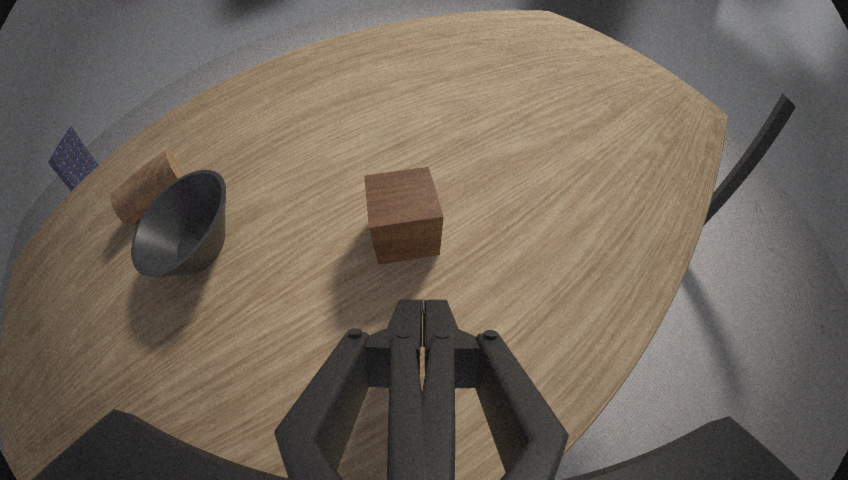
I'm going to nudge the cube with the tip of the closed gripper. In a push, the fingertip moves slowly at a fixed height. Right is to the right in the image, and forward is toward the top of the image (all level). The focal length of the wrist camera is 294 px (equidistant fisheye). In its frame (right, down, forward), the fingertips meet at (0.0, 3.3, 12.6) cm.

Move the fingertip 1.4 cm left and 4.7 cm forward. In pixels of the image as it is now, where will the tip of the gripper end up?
(395, 228)

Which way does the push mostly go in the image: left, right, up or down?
up

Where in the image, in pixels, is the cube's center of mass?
(402, 216)

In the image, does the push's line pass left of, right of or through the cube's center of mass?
Left of it

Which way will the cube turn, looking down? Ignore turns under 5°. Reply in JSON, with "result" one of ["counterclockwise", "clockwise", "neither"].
{"result": "clockwise"}

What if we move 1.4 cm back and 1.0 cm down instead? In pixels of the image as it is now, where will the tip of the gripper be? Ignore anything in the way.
(422, 351)

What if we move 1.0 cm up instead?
(423, 307)
